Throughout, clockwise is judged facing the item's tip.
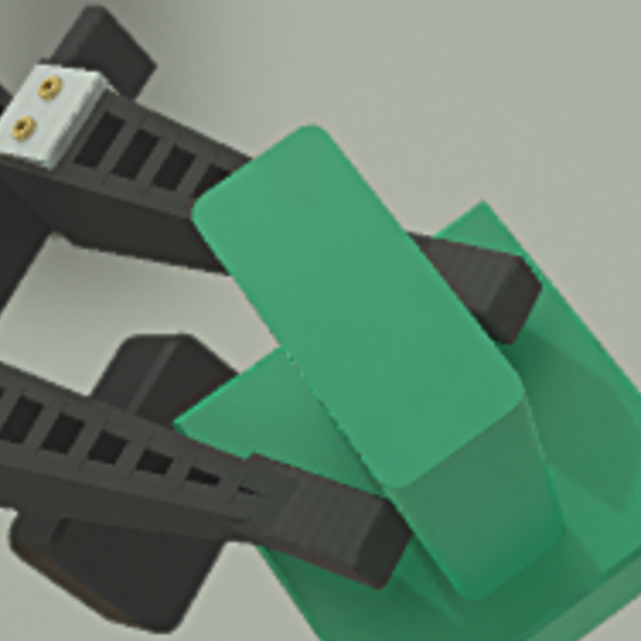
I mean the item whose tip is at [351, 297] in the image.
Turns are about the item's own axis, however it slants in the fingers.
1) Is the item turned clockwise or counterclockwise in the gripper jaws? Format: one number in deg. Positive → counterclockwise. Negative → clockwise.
-28
